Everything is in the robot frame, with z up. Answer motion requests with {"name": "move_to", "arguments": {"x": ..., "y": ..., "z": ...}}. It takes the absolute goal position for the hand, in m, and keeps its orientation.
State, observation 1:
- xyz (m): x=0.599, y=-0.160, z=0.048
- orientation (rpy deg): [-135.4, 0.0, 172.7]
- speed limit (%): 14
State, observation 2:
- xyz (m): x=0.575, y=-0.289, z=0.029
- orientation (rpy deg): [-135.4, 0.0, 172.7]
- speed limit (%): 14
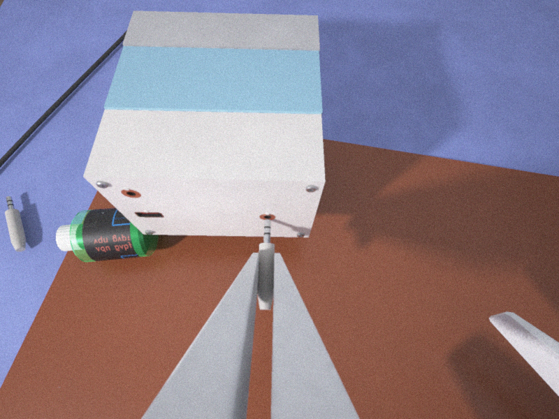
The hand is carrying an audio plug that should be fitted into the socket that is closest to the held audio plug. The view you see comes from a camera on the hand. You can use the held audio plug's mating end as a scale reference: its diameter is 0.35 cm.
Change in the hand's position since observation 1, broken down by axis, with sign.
x=-0.024, y=-0.129, z=-0.019

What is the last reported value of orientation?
[-135.4, 0.0, 172.7]

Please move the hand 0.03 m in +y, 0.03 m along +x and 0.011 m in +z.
{"name": "move_to", "arguments": {"x": 0.605, "y": -0.259, "z": 0.040}}
